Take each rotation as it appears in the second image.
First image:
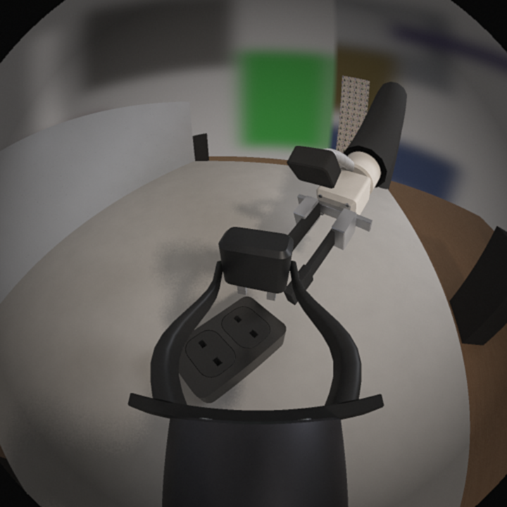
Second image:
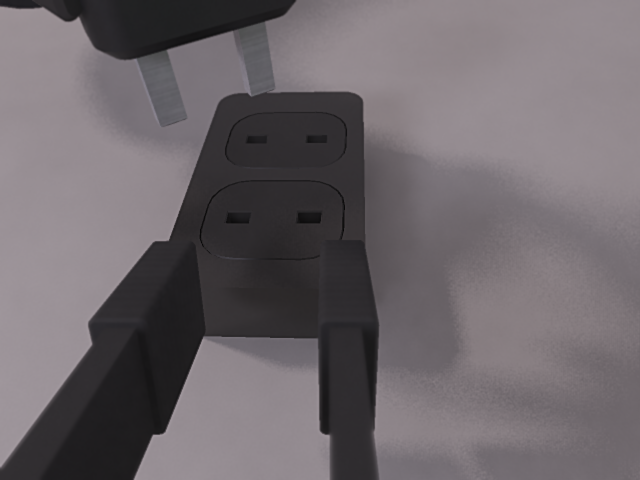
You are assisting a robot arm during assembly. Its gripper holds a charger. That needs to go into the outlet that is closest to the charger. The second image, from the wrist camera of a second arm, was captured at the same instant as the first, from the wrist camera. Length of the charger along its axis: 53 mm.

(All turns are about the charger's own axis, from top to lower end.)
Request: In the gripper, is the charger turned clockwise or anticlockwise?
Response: clockwise

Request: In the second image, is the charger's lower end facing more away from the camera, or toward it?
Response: away
